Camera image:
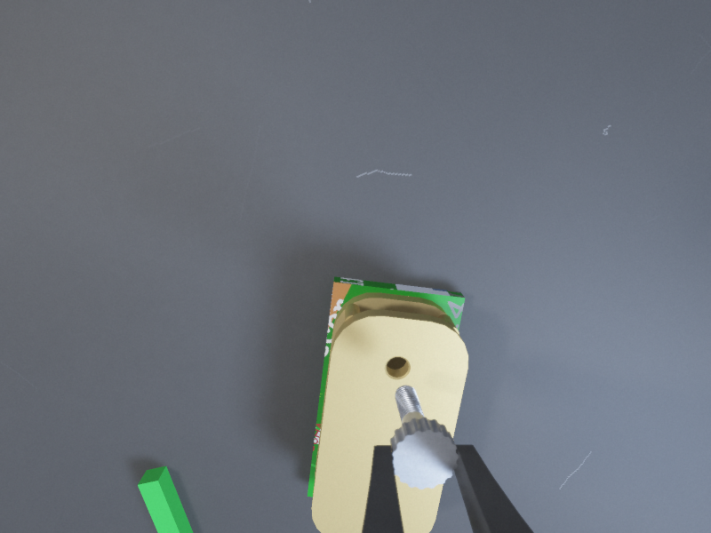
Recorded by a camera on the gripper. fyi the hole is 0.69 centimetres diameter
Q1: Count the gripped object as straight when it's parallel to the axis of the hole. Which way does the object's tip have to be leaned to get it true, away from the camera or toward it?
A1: Toward

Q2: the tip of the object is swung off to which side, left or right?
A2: left

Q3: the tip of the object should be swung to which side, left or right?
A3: right

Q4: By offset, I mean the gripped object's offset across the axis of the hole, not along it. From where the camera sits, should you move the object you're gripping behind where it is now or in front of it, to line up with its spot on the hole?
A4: In front

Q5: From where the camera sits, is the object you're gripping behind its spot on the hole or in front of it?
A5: Behind

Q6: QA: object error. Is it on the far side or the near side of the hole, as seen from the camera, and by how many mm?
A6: Far side, 0.7 mm
